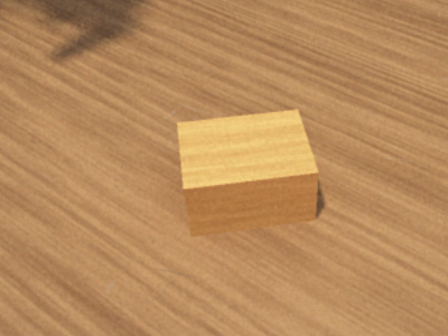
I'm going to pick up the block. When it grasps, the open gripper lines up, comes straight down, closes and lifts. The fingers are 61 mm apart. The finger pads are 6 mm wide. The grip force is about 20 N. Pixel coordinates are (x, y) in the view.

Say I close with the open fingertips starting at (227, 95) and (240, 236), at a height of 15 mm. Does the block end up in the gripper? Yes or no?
Yes
